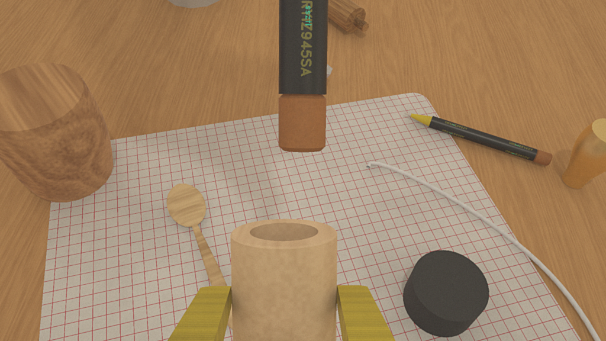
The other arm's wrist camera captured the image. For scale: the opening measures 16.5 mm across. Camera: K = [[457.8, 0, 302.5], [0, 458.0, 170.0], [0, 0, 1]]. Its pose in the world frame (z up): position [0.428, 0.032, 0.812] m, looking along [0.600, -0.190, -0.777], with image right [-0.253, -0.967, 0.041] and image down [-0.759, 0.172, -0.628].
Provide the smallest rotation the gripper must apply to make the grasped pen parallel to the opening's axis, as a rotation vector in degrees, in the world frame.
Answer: [0, 1, 0]
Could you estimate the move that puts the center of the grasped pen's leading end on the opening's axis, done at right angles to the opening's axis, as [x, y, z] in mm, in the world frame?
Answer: [2.0, 3.9, -1.1]
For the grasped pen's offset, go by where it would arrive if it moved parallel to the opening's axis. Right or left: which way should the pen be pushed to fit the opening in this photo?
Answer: It should be pushed to the left.
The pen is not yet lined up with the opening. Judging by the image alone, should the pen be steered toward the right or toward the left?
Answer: Toward the left
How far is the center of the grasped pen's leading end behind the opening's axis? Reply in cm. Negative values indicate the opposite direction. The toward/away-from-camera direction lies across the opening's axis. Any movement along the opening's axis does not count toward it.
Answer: -0.1
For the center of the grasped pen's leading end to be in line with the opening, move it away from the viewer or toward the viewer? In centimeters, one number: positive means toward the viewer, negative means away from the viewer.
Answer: -0.1
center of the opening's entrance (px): [284, 231]
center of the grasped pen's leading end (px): [301, 150]
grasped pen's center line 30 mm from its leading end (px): [303, 15]
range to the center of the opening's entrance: 11.1 cm
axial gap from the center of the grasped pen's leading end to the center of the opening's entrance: 2.0 cm
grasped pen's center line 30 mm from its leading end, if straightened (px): [301, 16]
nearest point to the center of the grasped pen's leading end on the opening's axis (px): [283, 149]
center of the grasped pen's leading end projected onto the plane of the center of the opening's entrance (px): [302, 232]
